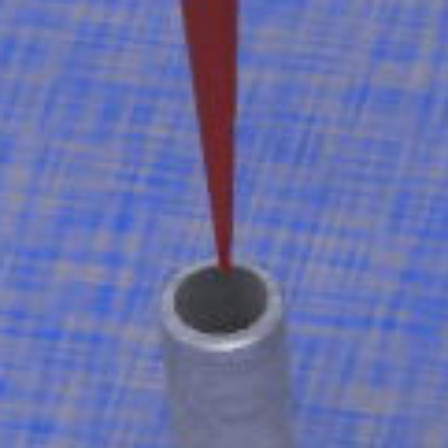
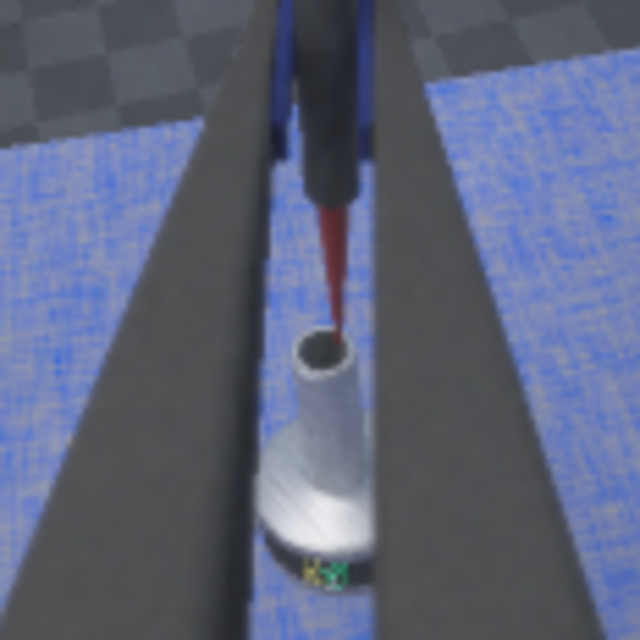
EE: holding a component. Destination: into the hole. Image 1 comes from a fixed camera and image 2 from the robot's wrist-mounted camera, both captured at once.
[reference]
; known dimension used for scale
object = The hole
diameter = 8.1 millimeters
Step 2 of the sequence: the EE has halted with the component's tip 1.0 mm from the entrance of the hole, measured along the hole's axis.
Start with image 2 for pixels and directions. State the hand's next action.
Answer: Swing the component's upper end 2.1° left, pivoting on its bottom. Shift the component 2.6 mm left. Then slide it straight in.
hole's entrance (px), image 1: [221, 299]
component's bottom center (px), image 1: [225, 268]
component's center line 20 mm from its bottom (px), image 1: [215, 97]
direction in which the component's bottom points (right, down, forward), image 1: [-0.03, 0.70, 0.71]
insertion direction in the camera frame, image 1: [-0.01, 0.67, 0.74]
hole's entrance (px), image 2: [323, 350]
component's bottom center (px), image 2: [339, 342]
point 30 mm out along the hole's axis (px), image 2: [308, 225]
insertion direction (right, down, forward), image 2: [0.02, 0.78, 0.62]
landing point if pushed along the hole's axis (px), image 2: [339, 346]
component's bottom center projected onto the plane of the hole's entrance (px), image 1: [226, 276]

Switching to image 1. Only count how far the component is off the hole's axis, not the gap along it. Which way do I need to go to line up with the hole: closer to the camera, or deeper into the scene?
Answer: Closer to the camera.
